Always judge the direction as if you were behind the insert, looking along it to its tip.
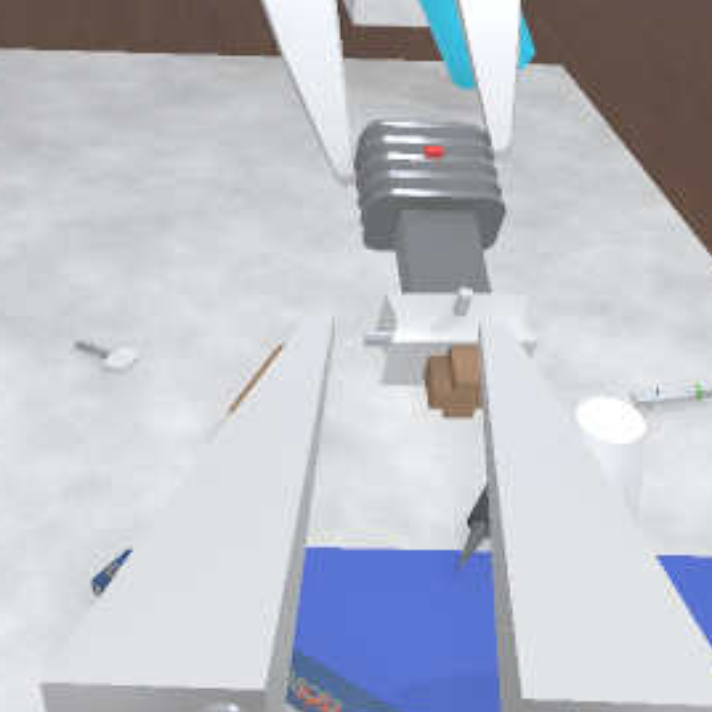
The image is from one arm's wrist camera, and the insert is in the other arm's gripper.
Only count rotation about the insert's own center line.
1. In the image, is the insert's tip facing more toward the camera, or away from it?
Toward

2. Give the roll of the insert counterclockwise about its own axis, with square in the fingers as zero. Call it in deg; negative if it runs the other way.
16

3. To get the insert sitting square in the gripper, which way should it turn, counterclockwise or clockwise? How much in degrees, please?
Clockwise, 16 degrees
